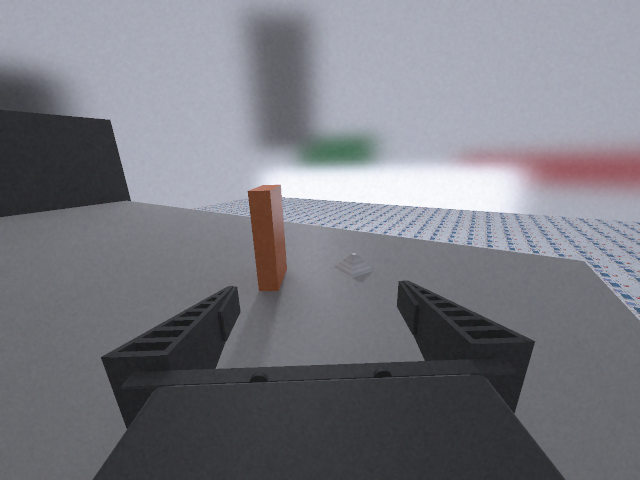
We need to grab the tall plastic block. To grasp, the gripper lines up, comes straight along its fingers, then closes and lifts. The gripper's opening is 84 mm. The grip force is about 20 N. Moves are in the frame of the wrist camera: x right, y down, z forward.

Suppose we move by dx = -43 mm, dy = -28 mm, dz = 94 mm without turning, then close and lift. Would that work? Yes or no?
Yes

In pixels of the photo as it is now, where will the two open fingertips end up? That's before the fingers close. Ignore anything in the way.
(225, 243) and (318, 240)

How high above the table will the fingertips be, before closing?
45 mm
